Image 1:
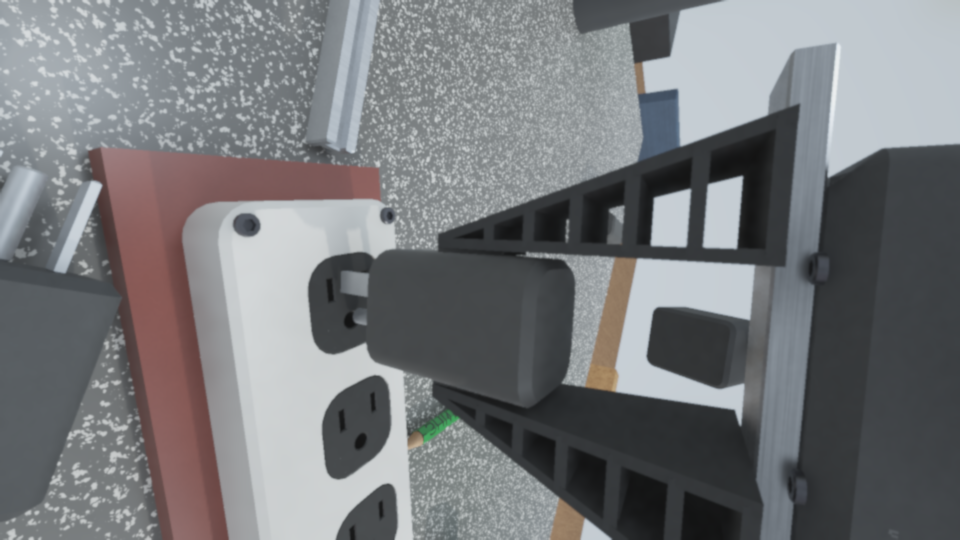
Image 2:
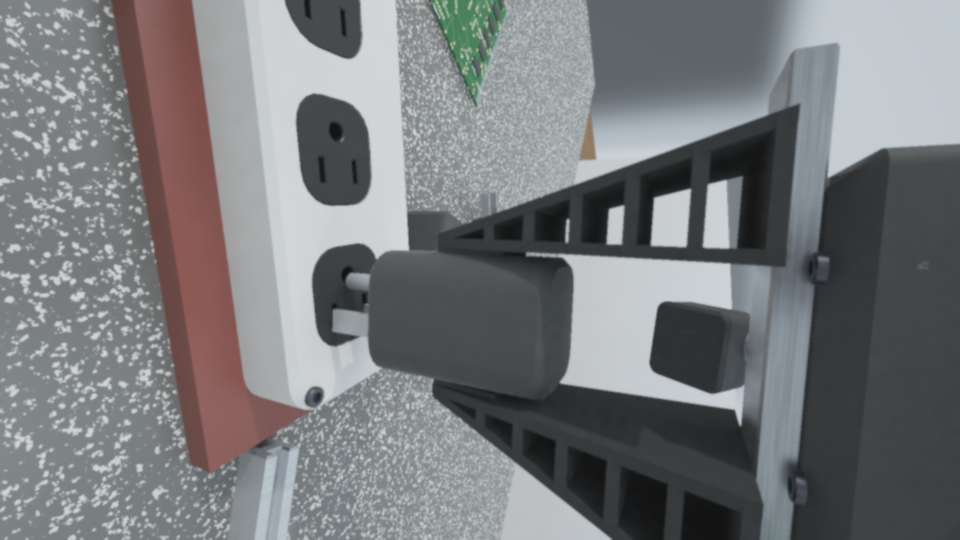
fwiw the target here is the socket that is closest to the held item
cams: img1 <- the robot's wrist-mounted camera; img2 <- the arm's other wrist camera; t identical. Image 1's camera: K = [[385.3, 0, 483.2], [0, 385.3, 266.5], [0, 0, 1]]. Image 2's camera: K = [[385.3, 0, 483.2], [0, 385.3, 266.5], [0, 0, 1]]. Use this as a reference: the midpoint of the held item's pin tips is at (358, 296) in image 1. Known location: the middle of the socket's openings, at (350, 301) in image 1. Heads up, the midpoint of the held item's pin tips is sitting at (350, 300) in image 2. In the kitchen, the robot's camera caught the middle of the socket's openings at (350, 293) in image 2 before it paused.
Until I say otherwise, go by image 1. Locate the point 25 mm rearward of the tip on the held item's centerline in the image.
(420, 307)
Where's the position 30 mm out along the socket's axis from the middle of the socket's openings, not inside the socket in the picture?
(424, 315)
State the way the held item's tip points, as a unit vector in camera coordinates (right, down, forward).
[-0.85, -0.08, 0.52]
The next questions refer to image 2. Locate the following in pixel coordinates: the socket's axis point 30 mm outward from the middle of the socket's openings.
(432, 302)
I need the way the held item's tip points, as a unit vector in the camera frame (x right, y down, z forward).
[-0.91, -0.06, 0.41]
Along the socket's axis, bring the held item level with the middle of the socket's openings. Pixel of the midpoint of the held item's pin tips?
(345, 299)
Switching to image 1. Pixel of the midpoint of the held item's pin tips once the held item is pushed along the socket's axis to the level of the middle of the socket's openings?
(354, 295)
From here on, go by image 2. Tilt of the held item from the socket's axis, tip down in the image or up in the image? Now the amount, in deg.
0°
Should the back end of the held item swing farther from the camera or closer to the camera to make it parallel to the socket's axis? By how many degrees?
0°
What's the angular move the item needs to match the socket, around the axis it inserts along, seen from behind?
8 degrees counterclockwise
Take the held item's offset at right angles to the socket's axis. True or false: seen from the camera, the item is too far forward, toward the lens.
True
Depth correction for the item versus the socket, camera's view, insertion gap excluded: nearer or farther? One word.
farther
